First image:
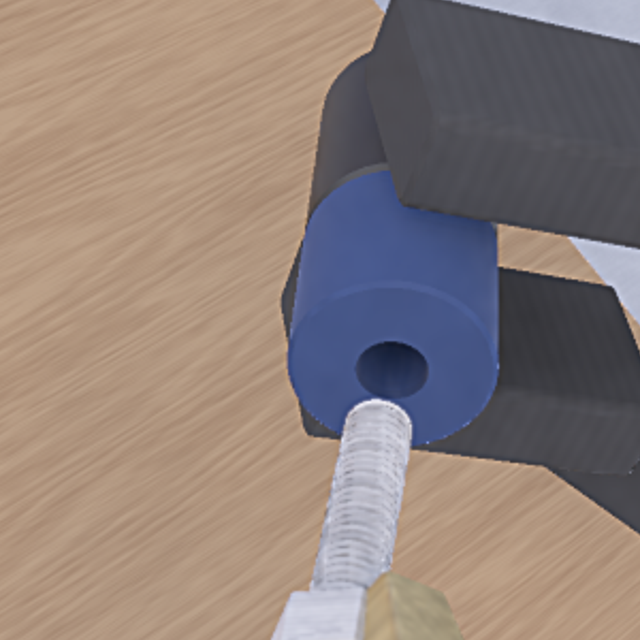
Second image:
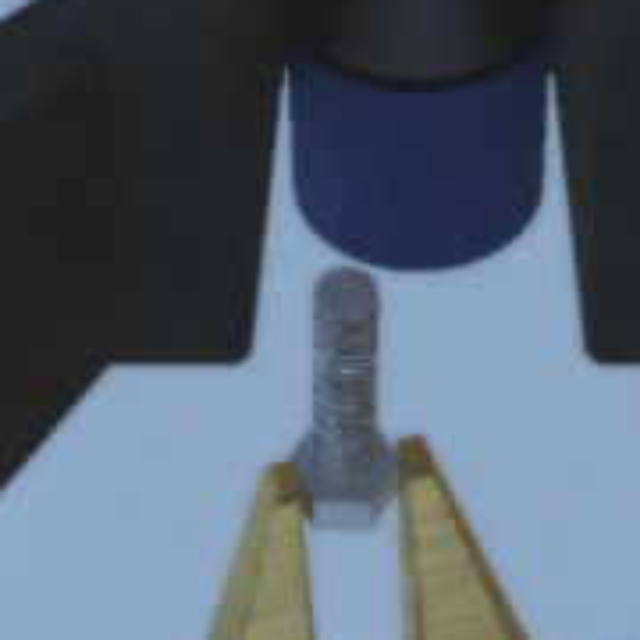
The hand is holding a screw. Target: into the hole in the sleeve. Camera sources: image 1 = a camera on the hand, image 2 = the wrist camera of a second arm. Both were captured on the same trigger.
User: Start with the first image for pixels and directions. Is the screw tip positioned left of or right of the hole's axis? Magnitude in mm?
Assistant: Left, 0.7 mm

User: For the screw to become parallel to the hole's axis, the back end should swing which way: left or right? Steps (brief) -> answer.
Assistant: Tip at [379, 425]
20 mm back along its center line: [343, 615]
If it were straight, that would be at [363, 629]
The difference has a component of 20.9 px left
At about 15.7 px/mm, that's 20.9 / 15.7 = 1.3 mm
Its back end leans asin(1.3 / 20) = 4° that way, so its tip points right
So: Right

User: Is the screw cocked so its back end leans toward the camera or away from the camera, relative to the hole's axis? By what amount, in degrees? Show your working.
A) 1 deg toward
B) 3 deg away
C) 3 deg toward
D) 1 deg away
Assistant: If it were straight, the screw would be seen about 41° from end-on
It's seen about 38° from end-on
Its back end leans 41 - 38 = 3° toward the camera, so its tip points away from the camera
So: C

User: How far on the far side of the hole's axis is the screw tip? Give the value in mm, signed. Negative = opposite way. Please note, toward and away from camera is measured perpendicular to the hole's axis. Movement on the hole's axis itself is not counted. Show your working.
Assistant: The first image: tip at [379, 425], hole at [392, 370]
The second image: tip at [346, 291], hole at [418, 181]
Let g be the gap along the axis, d the offset away from the first image's camera, and s the offset to the right in the first image
s ≈ -0.7 mm
In the first image it looks 4.0 mm out along the axis: 0.62 g + 0.78 d = 4.0
In the second image it looks -5.2 mm across the axis (right is positive): 0.96 d - 0.27 s = -5.2
Solving: g = 13.5 mm, d = -5.6 mm
So: -5.6

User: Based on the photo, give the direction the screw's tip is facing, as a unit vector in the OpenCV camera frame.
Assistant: [0.13, -0.65, 0.75]

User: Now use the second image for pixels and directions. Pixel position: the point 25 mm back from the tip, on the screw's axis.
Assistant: [343, 480]

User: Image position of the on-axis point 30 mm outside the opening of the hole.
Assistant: [418, 457]

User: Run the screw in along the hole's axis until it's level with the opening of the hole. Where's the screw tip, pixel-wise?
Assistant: [342, 158]

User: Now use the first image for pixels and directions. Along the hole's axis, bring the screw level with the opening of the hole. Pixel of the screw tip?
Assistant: [387, 313]
